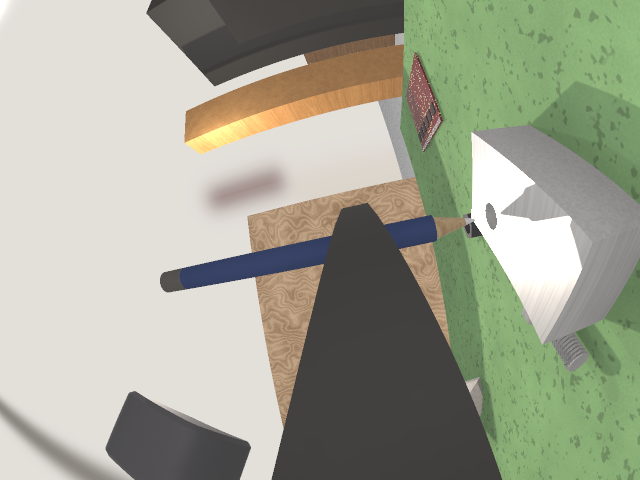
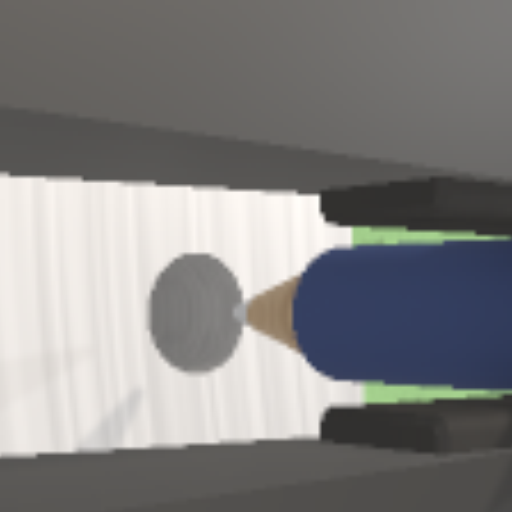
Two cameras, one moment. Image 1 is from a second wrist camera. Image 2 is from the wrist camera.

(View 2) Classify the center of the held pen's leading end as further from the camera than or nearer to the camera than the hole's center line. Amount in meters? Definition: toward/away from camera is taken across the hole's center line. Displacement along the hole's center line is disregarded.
Further, 0.0001 m
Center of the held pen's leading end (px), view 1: [474, 219]
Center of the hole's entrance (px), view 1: [490, 216]
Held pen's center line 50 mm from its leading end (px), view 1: [343, 246]
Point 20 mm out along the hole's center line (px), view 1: [442, 226]
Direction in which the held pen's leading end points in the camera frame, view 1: [0.96, -0.20, -0.20]
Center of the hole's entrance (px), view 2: [197, 313]
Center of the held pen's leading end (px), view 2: [237, 312]
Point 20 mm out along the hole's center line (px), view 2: [317, 313]
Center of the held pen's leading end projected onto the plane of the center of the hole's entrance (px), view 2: [198, 312]
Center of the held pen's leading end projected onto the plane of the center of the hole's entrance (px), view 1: [490, 216]
